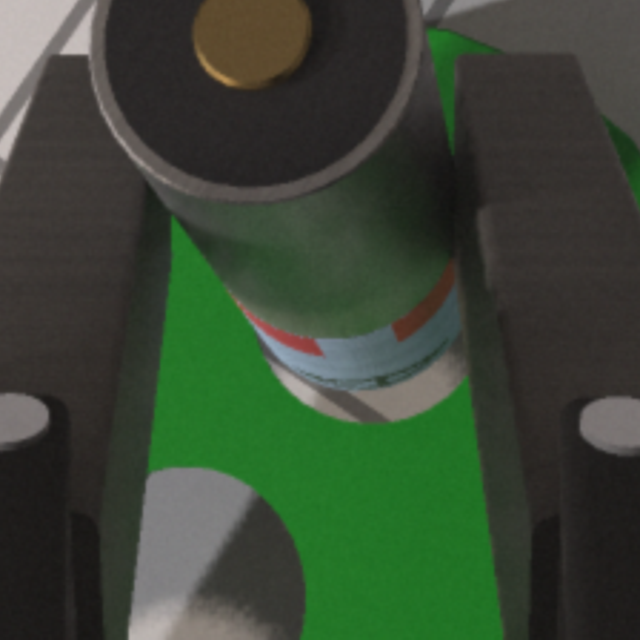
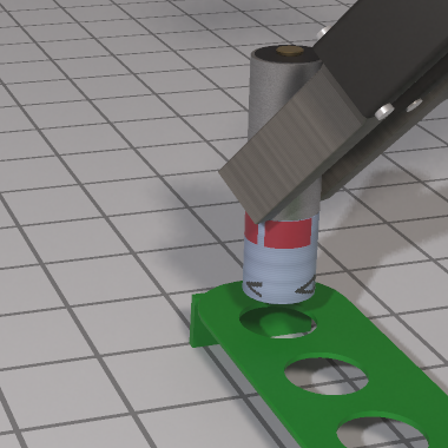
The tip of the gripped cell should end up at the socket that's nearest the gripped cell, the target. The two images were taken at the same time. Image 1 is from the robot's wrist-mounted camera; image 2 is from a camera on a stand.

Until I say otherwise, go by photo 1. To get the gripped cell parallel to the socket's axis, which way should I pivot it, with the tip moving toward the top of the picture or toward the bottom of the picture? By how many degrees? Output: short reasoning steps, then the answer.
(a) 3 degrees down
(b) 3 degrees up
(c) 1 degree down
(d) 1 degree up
Tip at [358, 273]
50 mm back along its center line: [293, 124]
If it were straight, that would be at [287, 155]
The difference has a component of 31.6 px toward the top of the picture
At about 14.18 px/mm, that's 31.6 / 14.18 = 2.2 mm
Its tail end leans asin(2.2 / 50) = 3° that way, so its tip points toward the bottom of the picture
Answer: b
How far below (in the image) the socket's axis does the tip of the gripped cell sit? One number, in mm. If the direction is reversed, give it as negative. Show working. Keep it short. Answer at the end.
Tip at [358, 273], socket at [369, 297]
Gap along the axis ≈ 9.7 mm
Pushed straight in, it lands at [368, 290]
Its miss has a component of 7.5 px toward the top of the picture
Scale that way ≈ 10.68 px/mm
Offset = 7.5 / 10.68 = 0.7 mm
Answer: -0.7
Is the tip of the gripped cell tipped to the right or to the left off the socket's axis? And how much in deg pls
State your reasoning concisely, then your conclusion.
Tip at [358, 273]
50 mm back along its center line: [293, 124]
If it were straight, that would be at [287, 155]
The difference has a component of 6.3 px to the right
At about 14.21 px/mm, that's 6.3 / 14.21 = 0.4 mm
Its tail end leans asin(0.4 / 50) = 0° that way
Answer: 0 degrees
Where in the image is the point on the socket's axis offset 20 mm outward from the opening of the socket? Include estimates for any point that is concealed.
[347, 262]
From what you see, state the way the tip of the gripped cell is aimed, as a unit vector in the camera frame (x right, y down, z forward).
[0.16, 0.41, 0.90]
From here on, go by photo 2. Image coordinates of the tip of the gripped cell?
[278, 289]
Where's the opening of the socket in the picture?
[278, 319]
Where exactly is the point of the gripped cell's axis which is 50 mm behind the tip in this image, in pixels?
[286, 125]
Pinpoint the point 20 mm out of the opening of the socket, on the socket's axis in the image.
[283, 258]
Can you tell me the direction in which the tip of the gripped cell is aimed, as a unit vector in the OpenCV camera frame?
[0.02, 0.91, 0.42]
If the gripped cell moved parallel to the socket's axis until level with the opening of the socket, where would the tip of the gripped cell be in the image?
[276, 318]
